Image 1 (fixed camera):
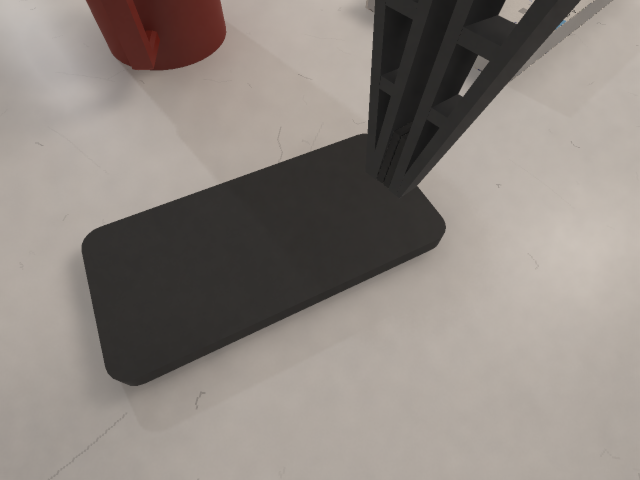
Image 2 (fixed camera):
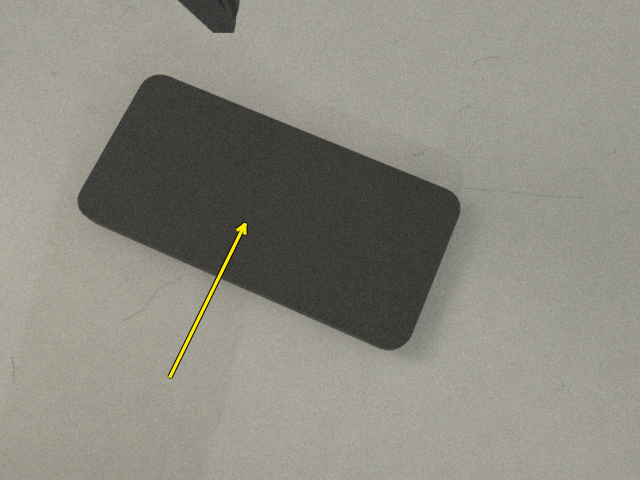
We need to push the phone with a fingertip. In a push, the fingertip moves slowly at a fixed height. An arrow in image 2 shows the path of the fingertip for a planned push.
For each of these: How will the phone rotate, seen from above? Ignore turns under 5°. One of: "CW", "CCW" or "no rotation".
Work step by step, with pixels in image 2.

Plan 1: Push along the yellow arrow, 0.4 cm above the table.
Center of mass: [269, 206]
Path: [170, 376] to [244, 224]
Looking along the push, its line passes 0.7 cm left of the center of mass.
Pushing on the left turns it clockwise.
Answer: CW
